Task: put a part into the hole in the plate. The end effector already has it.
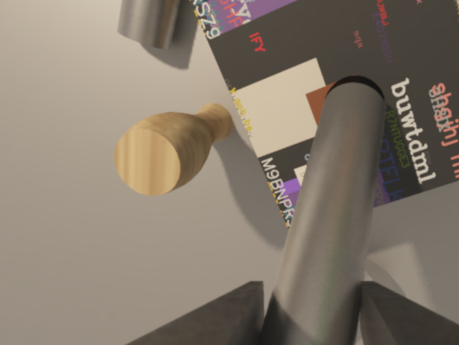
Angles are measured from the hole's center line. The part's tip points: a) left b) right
b

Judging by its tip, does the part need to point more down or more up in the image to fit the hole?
down

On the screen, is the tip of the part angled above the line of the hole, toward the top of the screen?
Yes
